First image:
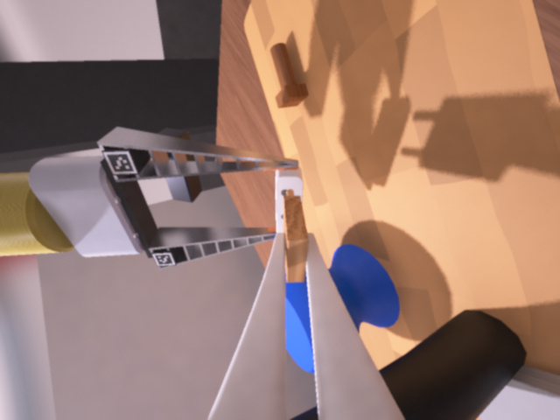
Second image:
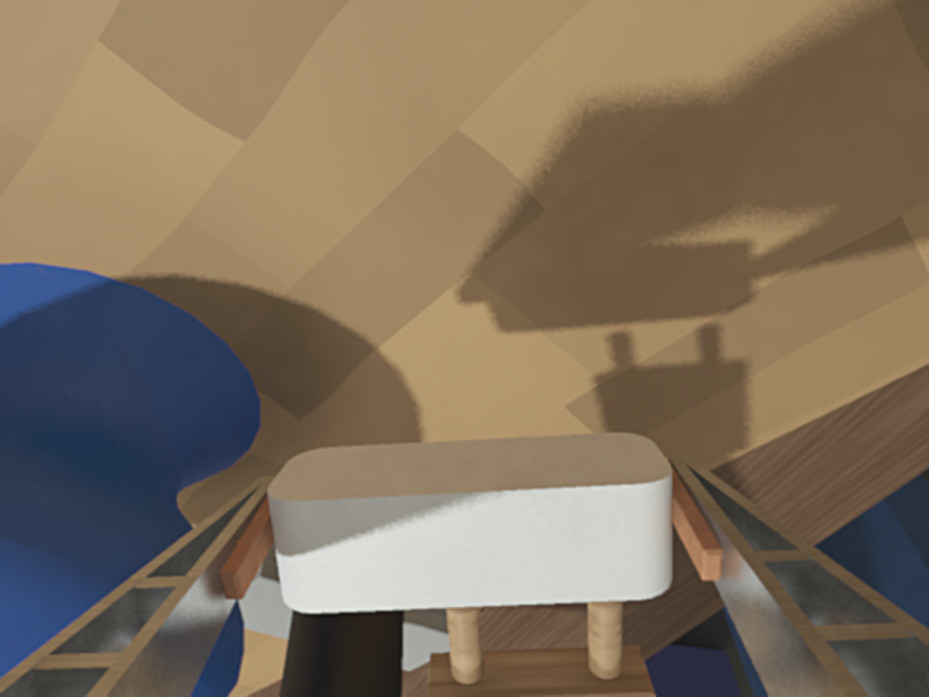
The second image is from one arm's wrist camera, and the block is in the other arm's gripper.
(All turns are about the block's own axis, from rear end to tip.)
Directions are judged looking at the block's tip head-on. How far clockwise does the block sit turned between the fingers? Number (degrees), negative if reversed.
0
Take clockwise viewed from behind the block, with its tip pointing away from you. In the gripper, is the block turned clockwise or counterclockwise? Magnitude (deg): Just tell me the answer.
0 degrees
